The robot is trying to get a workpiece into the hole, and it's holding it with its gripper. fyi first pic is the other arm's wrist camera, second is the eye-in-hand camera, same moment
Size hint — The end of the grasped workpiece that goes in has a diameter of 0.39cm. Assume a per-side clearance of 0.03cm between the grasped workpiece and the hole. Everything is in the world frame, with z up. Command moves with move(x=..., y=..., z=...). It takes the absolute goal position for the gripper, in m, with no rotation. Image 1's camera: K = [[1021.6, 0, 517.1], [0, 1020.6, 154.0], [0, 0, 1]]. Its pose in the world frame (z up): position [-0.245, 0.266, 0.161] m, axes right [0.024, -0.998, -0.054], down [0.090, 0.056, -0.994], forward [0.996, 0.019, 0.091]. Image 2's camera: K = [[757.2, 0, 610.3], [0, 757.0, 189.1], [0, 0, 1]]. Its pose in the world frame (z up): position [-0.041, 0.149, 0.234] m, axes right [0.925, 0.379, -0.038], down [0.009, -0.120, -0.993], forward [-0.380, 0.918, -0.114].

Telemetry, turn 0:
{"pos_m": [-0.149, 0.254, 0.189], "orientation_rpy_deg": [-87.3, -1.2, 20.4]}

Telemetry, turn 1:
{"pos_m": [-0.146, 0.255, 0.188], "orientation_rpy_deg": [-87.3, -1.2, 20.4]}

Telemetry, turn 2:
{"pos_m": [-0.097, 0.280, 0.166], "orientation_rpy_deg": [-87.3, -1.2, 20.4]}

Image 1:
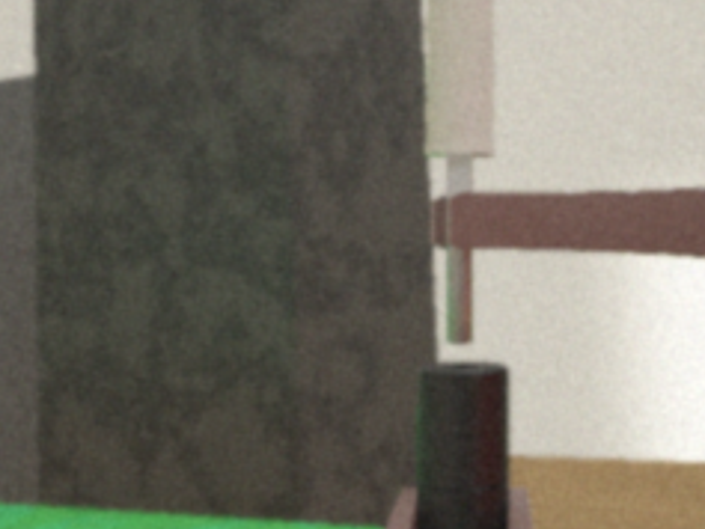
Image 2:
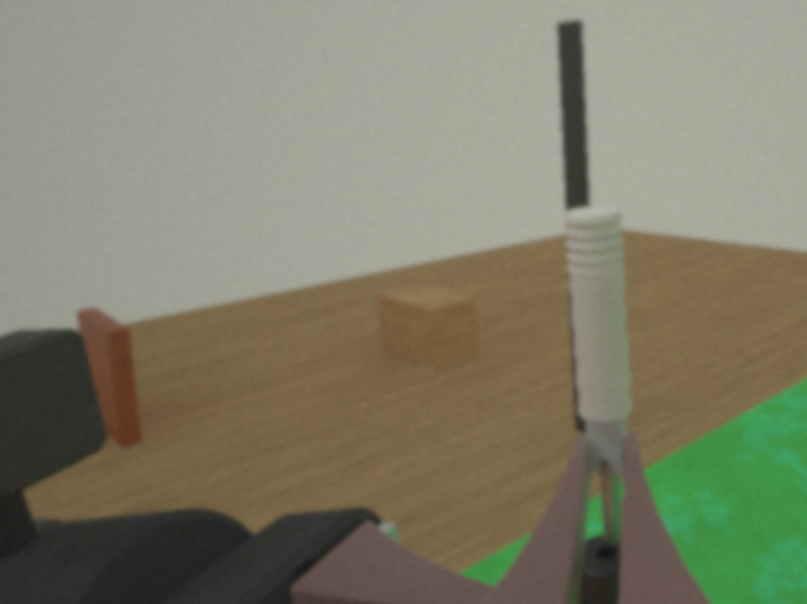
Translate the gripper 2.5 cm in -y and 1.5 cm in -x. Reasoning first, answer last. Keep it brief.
Now at [-0.097, 0.280, 0.166]
Move by [-0.015, -0.025, 0.000]
x: -0.097 - 0.015 = -0.112
y: 0.280 - 0.025 = 0.255
z: 0.166 + 0.000 = 0.166
=> move(x=-0.112, y=0.255, z=0.166)
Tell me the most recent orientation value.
[-87.3, -1.2, 20.4]
